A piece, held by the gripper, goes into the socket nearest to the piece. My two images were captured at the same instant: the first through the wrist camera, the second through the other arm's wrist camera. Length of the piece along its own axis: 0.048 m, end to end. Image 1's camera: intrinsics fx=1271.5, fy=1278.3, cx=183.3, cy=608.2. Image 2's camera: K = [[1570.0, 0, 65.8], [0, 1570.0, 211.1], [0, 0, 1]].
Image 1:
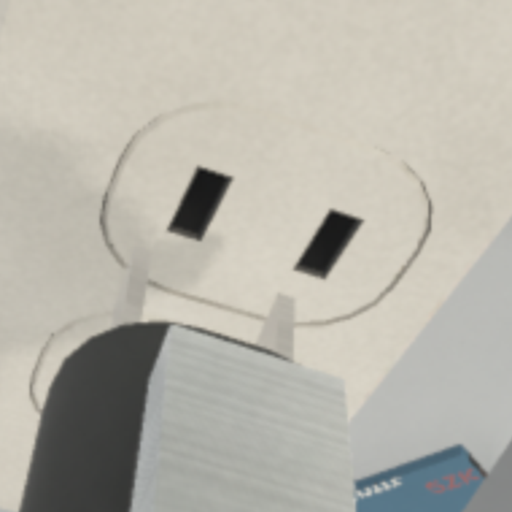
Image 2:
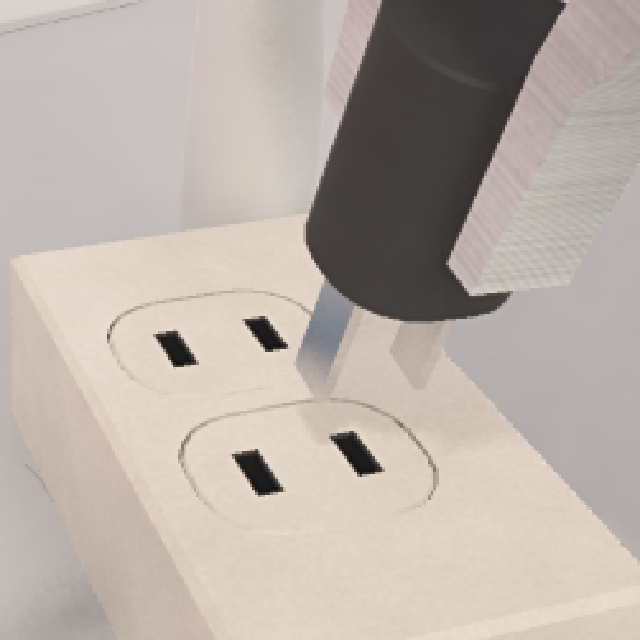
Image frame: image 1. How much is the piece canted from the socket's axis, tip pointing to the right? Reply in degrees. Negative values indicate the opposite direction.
1
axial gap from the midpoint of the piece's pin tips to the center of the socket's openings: 11.0 mm

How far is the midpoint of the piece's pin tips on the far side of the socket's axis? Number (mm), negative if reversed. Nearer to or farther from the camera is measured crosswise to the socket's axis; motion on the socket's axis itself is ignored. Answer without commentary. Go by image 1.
-2.0

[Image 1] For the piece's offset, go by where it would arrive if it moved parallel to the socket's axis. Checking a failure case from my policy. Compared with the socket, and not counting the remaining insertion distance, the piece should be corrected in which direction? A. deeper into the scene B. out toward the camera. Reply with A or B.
A
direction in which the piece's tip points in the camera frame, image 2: [-0.17, 0.77, 0.62]
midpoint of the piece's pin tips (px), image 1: [204, 299]
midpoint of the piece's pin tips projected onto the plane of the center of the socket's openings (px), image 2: [349, 455]
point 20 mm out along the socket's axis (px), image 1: [259, 400]
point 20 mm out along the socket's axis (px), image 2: [321, 319]
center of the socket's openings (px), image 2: [307, 462]
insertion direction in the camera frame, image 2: [-0.01, 0.88, 0.48]
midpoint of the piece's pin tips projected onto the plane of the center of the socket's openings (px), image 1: [209, 207]
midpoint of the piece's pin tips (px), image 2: [358, 378]
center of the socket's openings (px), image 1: [264, 225]
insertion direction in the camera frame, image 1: [0.05, -0.87, 0.49]
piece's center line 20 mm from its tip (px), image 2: [411, 247]

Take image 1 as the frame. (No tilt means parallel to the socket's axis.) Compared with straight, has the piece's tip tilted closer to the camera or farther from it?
Farther from the camera.

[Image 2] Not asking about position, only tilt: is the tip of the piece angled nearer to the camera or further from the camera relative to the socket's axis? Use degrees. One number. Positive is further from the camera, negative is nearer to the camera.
8

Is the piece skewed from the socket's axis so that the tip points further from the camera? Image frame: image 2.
yes
